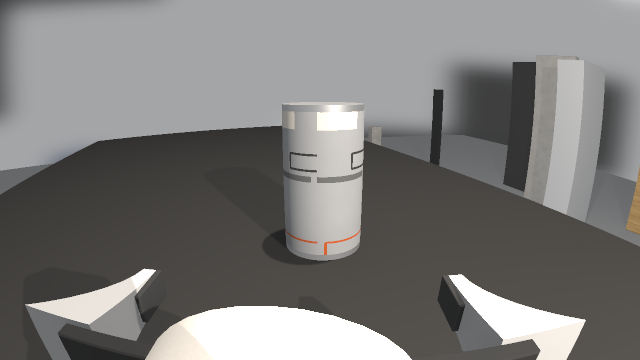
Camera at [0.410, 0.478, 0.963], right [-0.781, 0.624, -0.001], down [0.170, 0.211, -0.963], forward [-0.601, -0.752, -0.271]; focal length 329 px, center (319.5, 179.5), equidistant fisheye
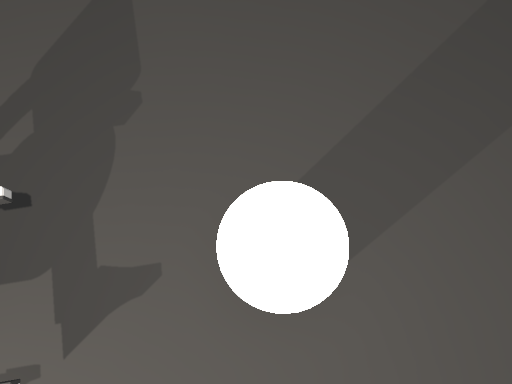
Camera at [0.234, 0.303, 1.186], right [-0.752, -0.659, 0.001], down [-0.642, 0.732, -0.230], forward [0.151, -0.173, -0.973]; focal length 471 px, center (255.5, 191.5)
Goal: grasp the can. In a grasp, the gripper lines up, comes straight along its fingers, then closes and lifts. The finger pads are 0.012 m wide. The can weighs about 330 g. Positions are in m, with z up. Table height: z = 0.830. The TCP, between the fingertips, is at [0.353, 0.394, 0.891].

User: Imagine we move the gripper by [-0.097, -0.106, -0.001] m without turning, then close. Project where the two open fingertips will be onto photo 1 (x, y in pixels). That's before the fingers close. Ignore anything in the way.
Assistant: [253, 184] and [391, 184]

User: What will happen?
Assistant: It slips out as the fingers close.

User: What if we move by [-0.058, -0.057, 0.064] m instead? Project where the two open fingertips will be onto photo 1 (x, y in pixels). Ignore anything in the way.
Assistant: [226, 105] and [418, 105]

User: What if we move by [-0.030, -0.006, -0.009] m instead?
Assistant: [226, 274] and [458, 272]
